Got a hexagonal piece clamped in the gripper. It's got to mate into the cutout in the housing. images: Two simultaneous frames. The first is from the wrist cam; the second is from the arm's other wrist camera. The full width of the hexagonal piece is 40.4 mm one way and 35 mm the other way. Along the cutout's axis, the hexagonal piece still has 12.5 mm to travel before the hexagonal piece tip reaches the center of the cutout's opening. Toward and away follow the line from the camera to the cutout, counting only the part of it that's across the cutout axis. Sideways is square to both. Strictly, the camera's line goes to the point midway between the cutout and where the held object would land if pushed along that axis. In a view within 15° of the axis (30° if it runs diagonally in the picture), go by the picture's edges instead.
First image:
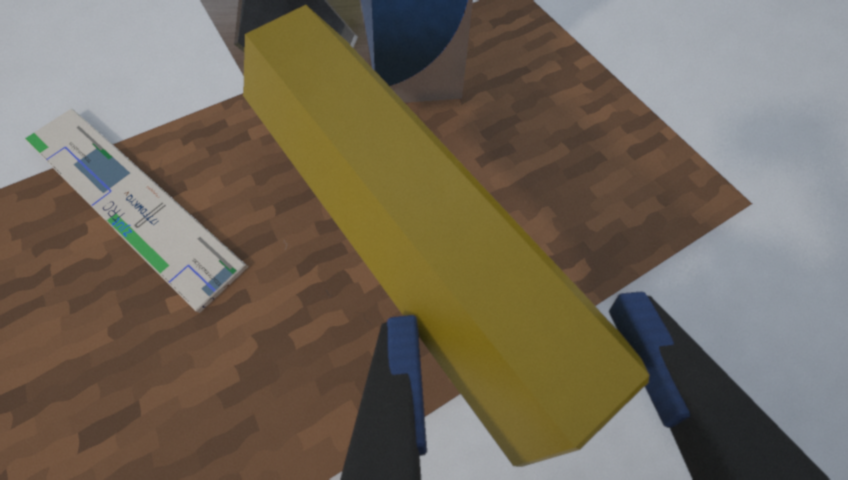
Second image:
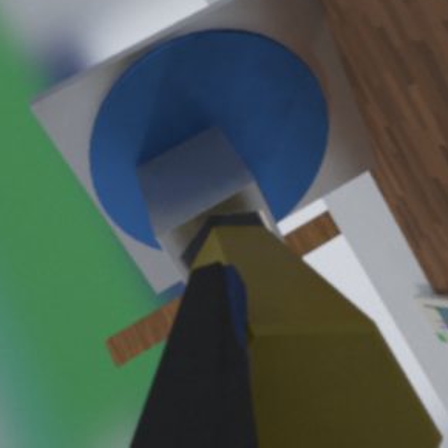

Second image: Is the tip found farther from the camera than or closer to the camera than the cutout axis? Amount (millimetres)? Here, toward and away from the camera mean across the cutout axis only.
closer, 0.3 mm
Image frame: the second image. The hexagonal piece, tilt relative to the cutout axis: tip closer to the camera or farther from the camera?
farther
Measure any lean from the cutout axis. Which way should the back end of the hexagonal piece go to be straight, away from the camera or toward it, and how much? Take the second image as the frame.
Away from the camera, 32 degrees.
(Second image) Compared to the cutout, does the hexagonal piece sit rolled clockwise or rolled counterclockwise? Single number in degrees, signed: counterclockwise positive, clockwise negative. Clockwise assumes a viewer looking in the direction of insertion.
1
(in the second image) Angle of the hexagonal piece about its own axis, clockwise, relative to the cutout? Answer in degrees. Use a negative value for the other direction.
-1
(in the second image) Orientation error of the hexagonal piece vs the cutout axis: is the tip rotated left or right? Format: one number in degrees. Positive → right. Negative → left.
0
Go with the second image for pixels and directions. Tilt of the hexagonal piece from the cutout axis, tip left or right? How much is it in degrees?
0°
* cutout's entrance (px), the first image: (296, 40)
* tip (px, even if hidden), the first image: (294, 65)
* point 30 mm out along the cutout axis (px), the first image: (291, 104)
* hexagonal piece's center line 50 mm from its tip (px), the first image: (376, 163)
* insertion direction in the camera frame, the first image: [-0.09, -0.91, 0.40]
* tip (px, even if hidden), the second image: (239, 272)
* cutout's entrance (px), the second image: (230, 252)
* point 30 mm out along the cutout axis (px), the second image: (256, 304)
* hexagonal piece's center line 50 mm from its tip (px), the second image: (254, 305)
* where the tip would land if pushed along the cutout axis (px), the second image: (229, 252)
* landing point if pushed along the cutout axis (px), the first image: (296, 39)
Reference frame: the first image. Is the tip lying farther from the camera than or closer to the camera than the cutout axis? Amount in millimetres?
closer, 0.4 mm
